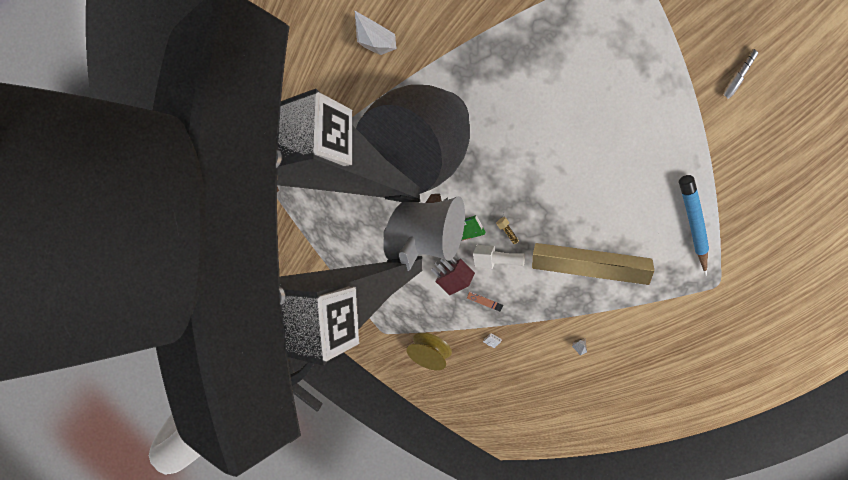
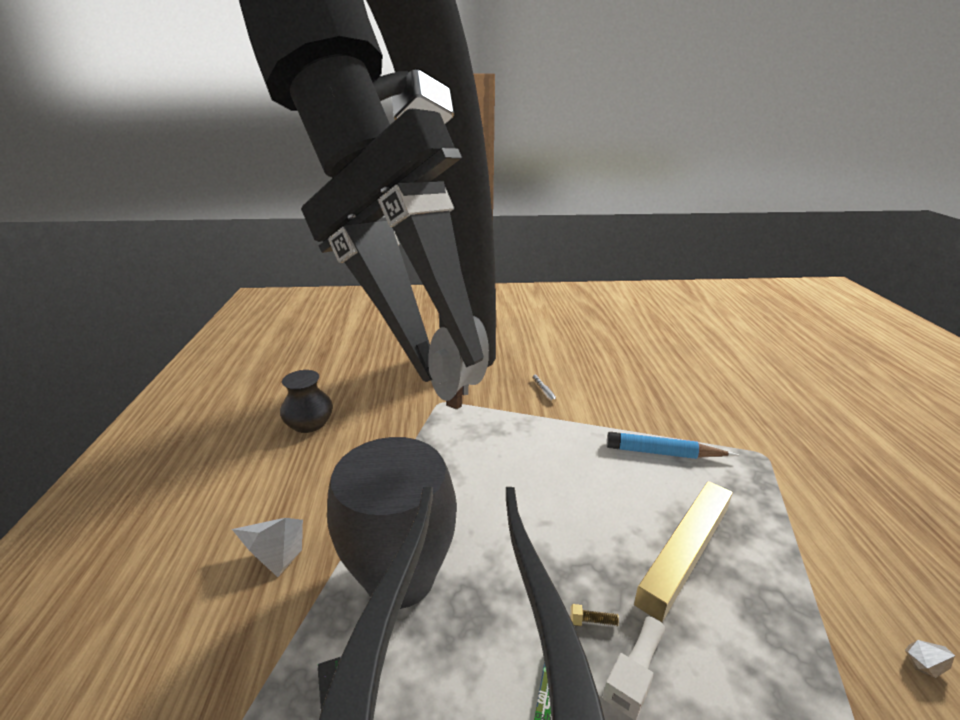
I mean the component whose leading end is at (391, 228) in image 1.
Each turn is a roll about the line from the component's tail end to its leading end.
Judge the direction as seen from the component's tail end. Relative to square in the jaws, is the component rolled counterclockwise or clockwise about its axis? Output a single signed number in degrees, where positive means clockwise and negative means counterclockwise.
-31.3

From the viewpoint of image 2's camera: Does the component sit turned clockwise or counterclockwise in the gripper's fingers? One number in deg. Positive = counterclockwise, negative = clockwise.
-31.3

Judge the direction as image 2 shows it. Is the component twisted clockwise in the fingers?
yes

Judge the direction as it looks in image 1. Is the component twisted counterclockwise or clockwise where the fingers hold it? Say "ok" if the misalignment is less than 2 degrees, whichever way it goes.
counterclockwise
